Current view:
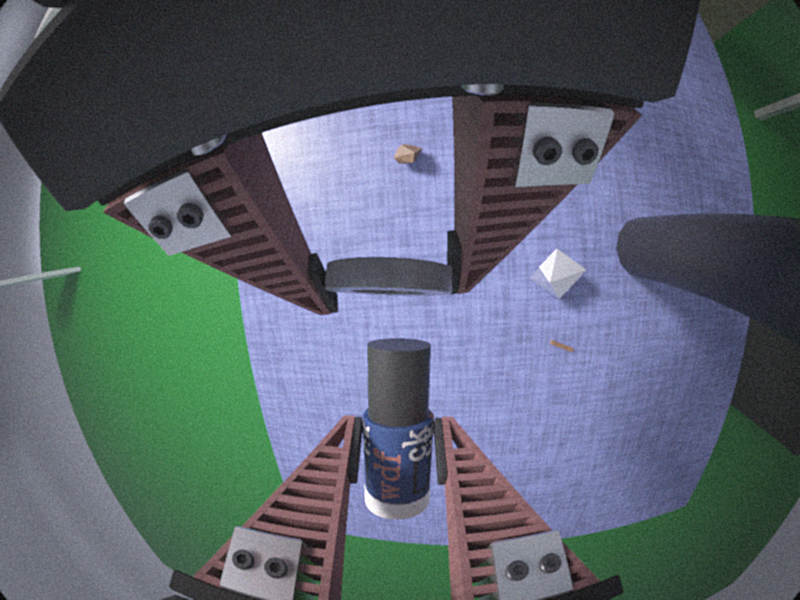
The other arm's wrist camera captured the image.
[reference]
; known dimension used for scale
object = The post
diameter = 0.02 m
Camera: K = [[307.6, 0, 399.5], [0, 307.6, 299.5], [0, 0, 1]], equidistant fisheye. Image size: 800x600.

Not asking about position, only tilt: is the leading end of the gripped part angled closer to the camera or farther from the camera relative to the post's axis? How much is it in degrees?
Closer, 5.5°
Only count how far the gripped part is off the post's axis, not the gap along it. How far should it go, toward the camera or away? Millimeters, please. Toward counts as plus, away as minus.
-10 mm
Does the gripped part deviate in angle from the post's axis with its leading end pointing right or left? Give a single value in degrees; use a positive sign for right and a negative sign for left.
-1.3
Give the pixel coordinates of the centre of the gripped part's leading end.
(388, 292)
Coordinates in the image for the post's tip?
(399, 343)
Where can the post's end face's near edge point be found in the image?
(399, 351)
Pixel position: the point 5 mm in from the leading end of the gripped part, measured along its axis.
(388, 274)
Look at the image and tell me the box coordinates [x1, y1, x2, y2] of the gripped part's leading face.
[325, 287, 451, 296]
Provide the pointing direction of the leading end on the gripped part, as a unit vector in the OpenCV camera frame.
[-0.03, 1.00, -0.03]
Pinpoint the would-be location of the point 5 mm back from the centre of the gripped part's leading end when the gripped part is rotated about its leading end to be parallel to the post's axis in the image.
(388, 274)
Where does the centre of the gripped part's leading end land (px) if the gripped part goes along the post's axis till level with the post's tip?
(387, 351)
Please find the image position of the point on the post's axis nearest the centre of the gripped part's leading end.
(399, 291)
